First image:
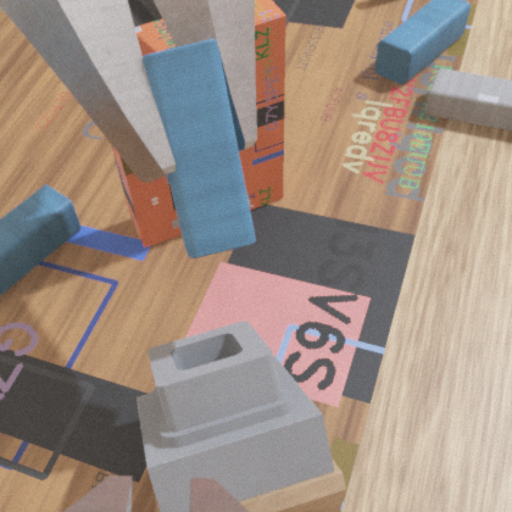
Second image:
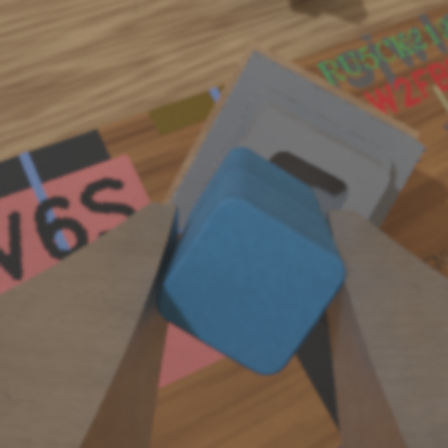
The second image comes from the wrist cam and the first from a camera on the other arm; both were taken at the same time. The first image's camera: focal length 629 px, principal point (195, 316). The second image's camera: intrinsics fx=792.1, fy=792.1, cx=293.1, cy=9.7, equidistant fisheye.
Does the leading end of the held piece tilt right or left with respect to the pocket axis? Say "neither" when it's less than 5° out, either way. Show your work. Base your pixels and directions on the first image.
Leading end at (219, 244)
30 mm back along its center line: (188, 101)
If it were straight, that would be at (184, 102)
The difference has a component of 3.9 px right
At about 4.98 px/mm, that's 3.9 / 4.98 = 0.8 mm
Its tail end leans asin(0.8 / 30) = 2° that way, so its leading end points left
Answer: neither
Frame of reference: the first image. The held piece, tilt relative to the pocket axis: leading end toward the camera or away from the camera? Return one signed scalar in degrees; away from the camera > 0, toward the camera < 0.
3
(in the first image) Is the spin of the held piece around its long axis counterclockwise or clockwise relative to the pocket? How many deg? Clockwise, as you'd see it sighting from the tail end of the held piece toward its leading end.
clockwise, 4°
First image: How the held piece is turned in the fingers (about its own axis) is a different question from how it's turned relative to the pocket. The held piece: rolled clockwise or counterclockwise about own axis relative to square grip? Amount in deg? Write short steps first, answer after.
Across its leading end, its midline runs from (186, 252) to (252, 236)
Square in the fingers, that would run from (192, 255) to (244, 233)
So it's rolled about 31° clockwise
Answer: clockwise, 31°
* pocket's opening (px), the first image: (205, 350)
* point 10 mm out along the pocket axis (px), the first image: (194, 310)
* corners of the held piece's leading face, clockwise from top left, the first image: (183, 244), (246, 229), (258, 243), (189, 260)
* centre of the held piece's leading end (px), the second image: (251, 208)
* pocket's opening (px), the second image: (294, 203)
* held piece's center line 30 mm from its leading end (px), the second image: (251, 263)
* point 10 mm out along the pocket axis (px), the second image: (297, 218)
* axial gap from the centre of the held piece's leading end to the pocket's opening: 23.1 mm
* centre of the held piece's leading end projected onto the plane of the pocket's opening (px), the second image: (253, 175)
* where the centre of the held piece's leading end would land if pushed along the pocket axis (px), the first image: (243, 341)
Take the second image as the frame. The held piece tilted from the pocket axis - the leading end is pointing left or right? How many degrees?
0°
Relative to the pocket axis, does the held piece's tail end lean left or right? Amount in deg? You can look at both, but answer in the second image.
0°
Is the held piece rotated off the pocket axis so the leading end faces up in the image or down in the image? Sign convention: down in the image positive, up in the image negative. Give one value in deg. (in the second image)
3
